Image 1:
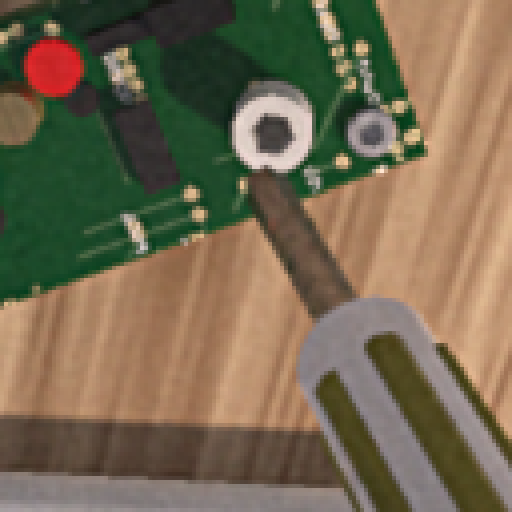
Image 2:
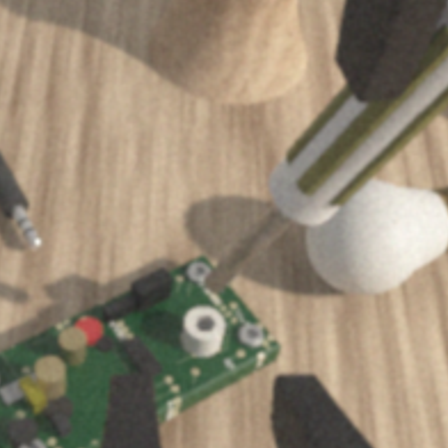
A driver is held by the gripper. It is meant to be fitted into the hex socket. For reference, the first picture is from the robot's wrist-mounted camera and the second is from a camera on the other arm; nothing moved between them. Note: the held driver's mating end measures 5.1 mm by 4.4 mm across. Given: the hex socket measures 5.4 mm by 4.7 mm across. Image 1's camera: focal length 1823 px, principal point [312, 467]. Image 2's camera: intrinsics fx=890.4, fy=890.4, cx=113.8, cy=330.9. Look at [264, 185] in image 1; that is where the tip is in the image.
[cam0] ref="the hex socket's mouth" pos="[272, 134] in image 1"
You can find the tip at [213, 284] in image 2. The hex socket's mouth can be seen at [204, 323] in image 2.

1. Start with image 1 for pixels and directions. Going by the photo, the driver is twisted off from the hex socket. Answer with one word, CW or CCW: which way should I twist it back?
CCW

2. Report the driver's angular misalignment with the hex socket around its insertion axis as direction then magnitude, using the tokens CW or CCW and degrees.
CW 20

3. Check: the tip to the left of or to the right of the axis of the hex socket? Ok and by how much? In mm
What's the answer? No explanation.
left, 0.7 mm

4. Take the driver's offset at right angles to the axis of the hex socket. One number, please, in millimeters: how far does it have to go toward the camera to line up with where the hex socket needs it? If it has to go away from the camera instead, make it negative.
+1.2 mm

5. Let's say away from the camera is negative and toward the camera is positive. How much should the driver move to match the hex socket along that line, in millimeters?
+1.2 mm

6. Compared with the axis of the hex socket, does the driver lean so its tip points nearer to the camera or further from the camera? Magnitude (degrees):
nearer, 10°

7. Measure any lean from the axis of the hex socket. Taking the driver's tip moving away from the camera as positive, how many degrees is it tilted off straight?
-10°
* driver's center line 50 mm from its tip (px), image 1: [413, 444]
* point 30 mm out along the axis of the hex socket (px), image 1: [269, 213]
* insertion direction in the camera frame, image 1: [-0.01, -0.43, 0.90]
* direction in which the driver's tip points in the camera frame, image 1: [-0.28, -0.57, 0.77]
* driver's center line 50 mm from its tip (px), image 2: [346, 146]
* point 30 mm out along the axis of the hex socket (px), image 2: [224, 239]
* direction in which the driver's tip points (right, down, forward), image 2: [-0.35, 0.42, 0.84]
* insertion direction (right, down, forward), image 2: [-0.05, 0.56, 0.83]
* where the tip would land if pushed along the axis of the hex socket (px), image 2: [203, 327]
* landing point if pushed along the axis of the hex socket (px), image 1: [266, 144]

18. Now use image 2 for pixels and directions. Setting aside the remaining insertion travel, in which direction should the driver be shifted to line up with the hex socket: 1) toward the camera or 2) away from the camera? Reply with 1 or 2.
2

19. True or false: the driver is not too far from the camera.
True
